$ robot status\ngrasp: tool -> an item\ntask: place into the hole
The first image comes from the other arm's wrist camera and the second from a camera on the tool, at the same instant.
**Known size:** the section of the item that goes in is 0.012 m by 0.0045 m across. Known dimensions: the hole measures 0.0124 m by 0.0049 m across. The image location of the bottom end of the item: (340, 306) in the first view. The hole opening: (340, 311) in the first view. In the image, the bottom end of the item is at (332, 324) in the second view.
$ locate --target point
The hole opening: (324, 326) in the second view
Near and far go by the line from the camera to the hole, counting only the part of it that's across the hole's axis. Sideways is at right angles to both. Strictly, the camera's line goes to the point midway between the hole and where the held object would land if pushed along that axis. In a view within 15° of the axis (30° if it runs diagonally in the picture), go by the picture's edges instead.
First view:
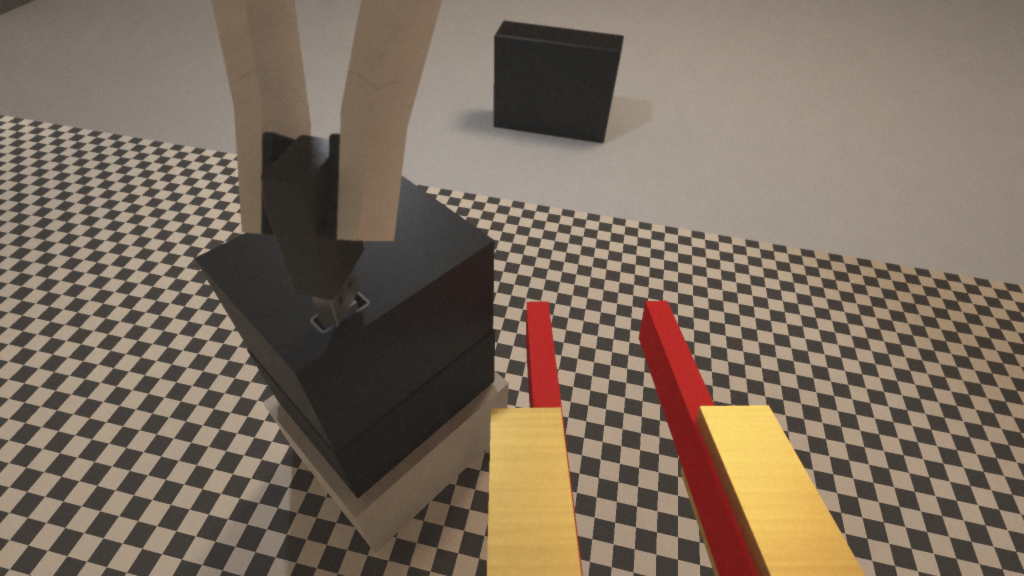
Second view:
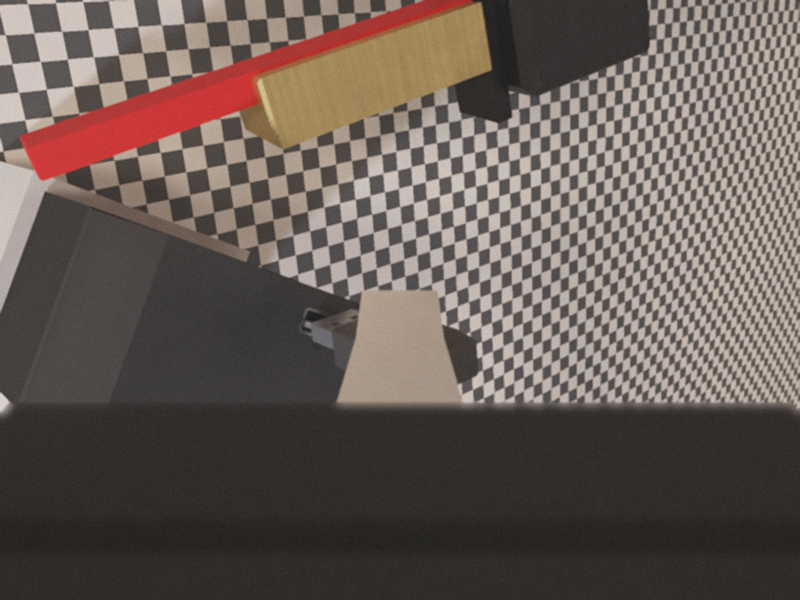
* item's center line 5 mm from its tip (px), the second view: (344, 329)
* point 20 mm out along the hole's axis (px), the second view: (377, 347)
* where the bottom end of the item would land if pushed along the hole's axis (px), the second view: (325, 322)

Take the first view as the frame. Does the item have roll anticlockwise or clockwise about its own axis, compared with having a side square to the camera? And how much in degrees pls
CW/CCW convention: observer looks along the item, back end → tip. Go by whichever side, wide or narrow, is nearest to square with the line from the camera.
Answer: 35° clockwise
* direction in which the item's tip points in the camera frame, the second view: [-0.63, -0.19, 0.75]

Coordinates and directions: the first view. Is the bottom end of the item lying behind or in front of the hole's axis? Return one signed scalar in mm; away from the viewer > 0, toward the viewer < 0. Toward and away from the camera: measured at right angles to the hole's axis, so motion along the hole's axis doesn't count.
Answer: -1.0

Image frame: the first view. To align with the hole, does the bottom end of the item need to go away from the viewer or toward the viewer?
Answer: away
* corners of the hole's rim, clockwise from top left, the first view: (312, 319), (356, 292), (367, 303), (323, 331)

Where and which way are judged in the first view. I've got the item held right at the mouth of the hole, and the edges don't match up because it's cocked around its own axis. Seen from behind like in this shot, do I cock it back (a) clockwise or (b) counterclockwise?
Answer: a

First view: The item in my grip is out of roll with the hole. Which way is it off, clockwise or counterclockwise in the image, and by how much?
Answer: Counterclockwise, by 32°.
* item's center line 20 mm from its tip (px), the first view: (324, 243)
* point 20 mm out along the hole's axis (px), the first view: (320, 251)
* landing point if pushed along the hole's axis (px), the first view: (342, 313)
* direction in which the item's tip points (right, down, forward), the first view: [-0.07, 0.68, 0.73]
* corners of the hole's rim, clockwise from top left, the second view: (307, 309), (346, 322), (339, 341), (300, 329)

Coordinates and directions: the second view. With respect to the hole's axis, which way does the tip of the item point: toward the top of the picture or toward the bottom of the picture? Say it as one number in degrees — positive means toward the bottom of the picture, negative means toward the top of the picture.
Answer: 1
